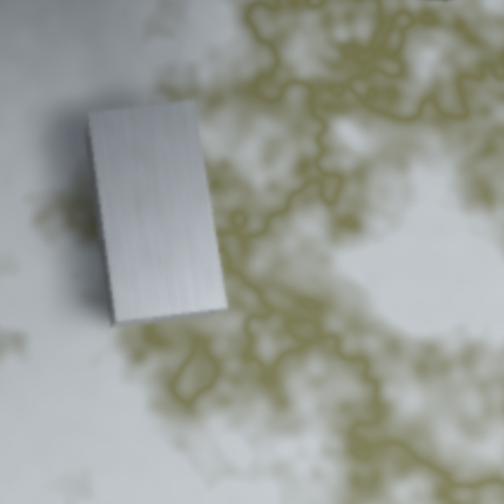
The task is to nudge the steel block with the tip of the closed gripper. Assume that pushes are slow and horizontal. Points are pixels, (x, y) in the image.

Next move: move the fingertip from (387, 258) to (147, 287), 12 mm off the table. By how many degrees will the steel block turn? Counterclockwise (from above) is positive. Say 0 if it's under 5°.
-34

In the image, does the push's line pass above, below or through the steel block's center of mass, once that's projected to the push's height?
Below it

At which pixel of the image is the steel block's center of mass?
(151, 216)
